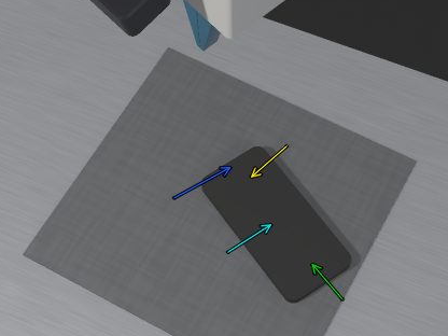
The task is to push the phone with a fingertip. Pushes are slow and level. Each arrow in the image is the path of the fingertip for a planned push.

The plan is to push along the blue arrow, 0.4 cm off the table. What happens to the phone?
It slides, and turns clockwise by about 20° (seen from above).
